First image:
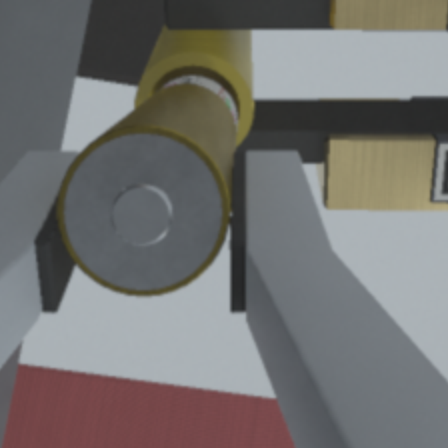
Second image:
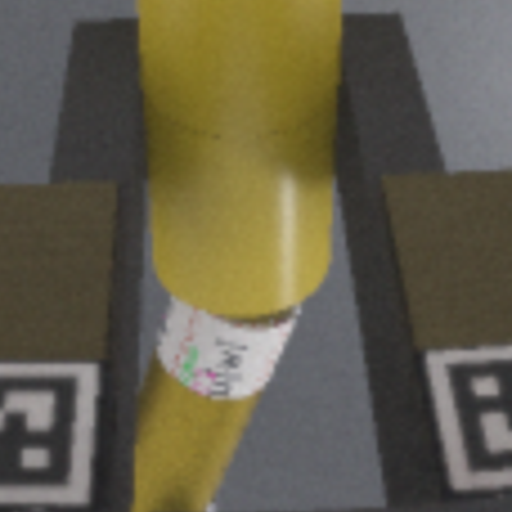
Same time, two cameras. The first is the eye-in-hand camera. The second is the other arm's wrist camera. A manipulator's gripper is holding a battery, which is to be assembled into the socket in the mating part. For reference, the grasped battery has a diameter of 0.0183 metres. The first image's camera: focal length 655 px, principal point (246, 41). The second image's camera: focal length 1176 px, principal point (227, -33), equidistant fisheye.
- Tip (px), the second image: (243, 283)
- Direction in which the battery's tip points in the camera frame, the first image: [0.00, -0.03, 1.00]
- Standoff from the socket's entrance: 5.4 mm
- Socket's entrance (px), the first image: (193, 109)
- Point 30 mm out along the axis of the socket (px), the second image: (242, 392)
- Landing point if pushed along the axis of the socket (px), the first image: (194, 110)
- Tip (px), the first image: (192, 120)
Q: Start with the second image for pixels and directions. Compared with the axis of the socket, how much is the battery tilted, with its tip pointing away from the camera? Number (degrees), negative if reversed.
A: 1
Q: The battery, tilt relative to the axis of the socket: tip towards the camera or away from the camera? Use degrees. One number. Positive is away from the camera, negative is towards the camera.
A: 1
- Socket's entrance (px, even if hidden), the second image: (241, 255)
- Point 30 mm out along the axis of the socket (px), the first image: (180, 181)
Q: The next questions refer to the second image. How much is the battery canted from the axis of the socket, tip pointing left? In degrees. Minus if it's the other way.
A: -16
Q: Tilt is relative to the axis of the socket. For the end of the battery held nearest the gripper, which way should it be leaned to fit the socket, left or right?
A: right
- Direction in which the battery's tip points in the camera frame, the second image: [0.27, -0.86, -0.44]
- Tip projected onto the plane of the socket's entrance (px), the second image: (243, 255)
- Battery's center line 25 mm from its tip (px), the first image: (180, 143)
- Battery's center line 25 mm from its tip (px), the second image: (199, 391)
